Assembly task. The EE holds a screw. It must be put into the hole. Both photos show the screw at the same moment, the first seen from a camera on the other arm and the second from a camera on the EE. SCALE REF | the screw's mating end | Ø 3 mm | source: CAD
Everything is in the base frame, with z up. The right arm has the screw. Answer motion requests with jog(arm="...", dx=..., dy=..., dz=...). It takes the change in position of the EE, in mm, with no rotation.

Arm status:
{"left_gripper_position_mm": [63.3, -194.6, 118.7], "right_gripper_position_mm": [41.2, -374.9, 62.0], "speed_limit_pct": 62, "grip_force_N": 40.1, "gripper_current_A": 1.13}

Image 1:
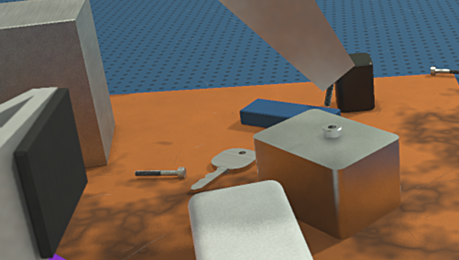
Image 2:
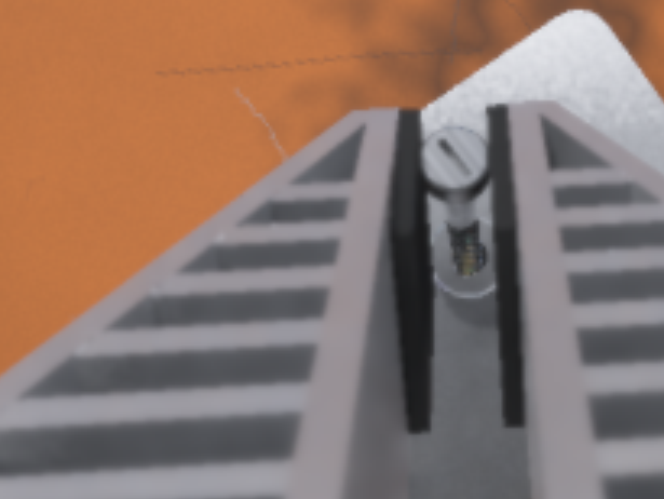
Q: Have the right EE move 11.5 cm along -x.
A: jog(arm="right", dx=-115.0, dy=0.0, dz=0.0)
